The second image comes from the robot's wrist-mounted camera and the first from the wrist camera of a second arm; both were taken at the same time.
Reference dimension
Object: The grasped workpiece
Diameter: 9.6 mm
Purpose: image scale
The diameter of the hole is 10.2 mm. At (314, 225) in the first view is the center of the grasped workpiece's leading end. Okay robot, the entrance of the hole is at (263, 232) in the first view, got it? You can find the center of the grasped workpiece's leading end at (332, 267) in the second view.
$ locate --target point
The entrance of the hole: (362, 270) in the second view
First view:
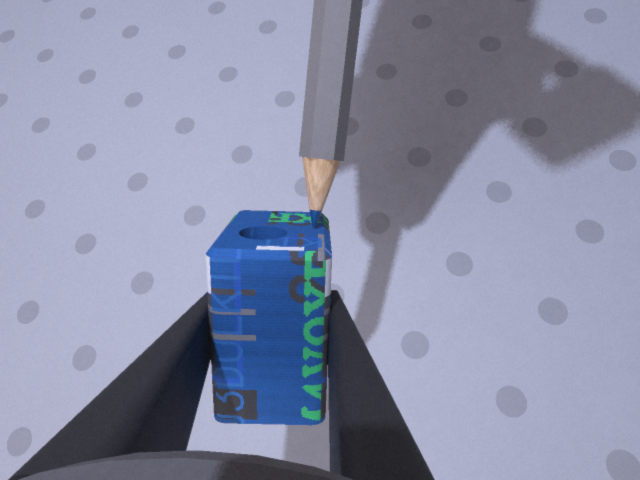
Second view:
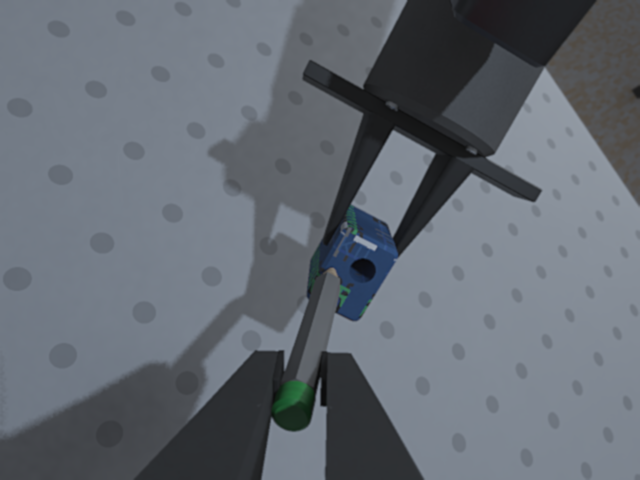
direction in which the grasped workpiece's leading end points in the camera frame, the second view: [0.13, -0.37, 0.92]
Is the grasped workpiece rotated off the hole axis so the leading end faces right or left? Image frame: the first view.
left
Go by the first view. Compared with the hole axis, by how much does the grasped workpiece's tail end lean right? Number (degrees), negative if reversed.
+5
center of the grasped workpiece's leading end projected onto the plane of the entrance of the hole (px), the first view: (314, 228)
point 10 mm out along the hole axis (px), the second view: (364, 280)
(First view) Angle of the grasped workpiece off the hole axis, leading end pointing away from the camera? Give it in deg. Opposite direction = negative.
-5
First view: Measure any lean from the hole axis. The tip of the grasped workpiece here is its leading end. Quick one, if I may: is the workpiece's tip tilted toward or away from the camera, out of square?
Toward
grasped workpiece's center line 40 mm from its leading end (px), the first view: (335, 30)
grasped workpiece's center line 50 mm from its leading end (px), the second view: (313, 337)
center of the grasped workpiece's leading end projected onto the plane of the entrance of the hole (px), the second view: (332, 266)
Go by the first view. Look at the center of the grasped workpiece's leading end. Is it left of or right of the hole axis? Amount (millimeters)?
right, 10.9 mm
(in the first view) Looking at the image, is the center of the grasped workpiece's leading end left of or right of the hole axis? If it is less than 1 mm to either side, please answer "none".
right
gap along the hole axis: 0.7 mm
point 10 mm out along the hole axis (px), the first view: (262, 185)
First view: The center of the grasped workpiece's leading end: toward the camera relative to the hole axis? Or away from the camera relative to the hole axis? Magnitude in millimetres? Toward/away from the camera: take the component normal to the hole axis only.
away, 3.3 mm
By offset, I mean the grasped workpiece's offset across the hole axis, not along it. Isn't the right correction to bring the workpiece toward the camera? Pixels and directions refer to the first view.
Yes
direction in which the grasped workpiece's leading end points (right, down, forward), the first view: [-0.11, 0.97, 0.20]
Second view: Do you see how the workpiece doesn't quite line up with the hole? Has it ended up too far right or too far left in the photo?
It's ended up too far left.
